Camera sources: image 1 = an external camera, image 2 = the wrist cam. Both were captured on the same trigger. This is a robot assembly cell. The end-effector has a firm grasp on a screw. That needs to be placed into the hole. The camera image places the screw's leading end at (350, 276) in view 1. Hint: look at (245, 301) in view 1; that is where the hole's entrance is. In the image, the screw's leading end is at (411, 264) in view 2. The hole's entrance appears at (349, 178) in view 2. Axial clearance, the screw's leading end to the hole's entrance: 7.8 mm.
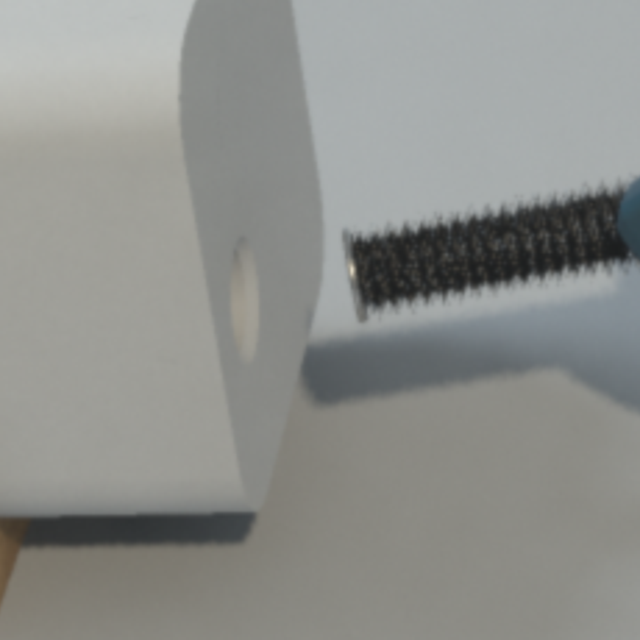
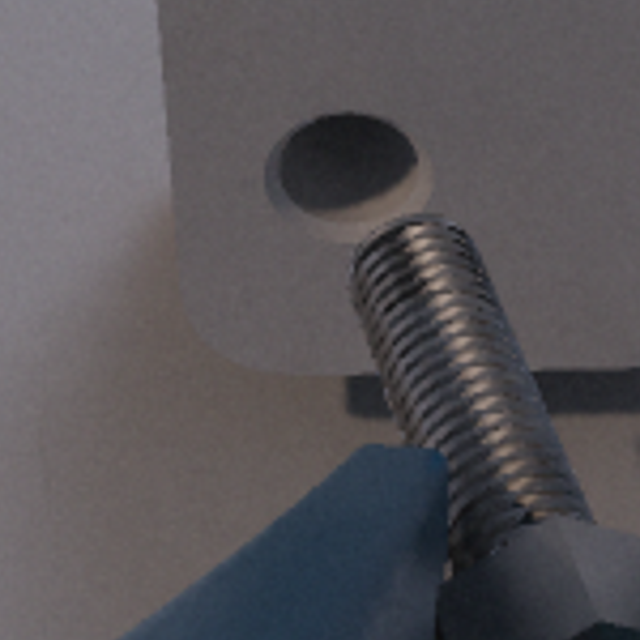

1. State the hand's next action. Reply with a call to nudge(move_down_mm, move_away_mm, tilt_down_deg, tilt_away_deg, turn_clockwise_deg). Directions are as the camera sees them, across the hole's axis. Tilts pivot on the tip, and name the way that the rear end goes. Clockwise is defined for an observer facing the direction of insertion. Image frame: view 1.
nudge(1.7, -3.1, 9, -9, 0)
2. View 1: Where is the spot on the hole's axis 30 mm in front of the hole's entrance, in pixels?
(630, 288)
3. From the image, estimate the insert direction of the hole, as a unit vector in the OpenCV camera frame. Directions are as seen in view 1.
[-0.96, 0.03, 0.28]
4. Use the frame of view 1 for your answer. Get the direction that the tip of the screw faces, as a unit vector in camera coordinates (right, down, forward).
[-0.97, 0.18, 0.13]
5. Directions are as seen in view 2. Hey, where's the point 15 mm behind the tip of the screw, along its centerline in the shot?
(476, 432)
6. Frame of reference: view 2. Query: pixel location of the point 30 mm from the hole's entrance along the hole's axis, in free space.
(354, 543)
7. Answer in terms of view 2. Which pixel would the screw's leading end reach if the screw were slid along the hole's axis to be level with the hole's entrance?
(407, 180)
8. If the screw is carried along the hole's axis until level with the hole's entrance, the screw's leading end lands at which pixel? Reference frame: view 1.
(252, 279)
